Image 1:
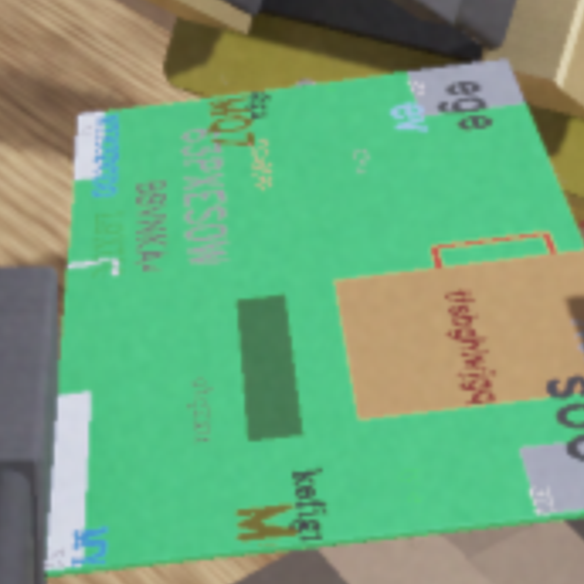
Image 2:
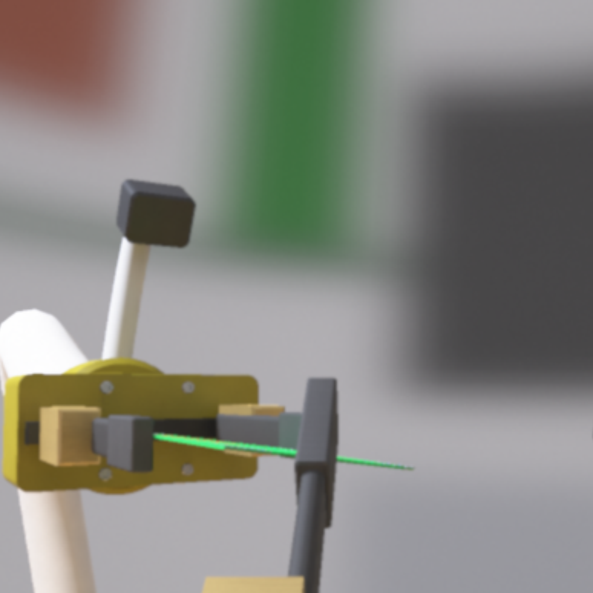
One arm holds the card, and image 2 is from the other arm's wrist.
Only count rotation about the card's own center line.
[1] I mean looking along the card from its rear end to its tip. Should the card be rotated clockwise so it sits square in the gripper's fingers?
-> Yes
